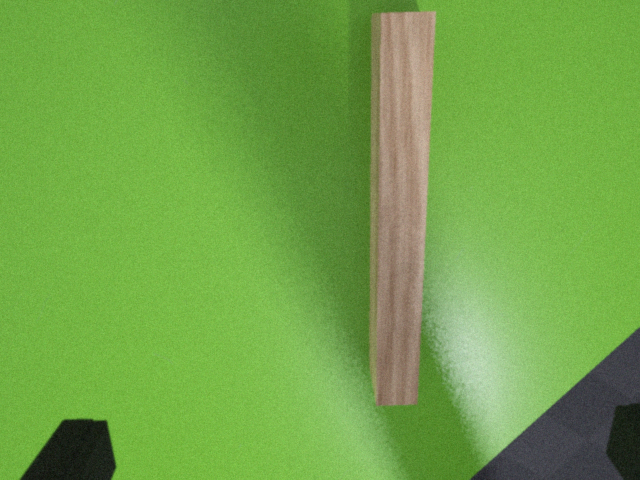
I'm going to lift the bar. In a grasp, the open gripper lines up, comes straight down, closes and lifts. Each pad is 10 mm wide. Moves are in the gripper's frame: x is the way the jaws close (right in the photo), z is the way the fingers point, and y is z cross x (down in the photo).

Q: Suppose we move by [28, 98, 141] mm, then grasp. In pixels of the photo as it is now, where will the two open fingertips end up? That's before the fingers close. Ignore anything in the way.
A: [302, 390] and [481, 385]

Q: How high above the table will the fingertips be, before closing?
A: 16 mm

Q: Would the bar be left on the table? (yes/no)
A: no
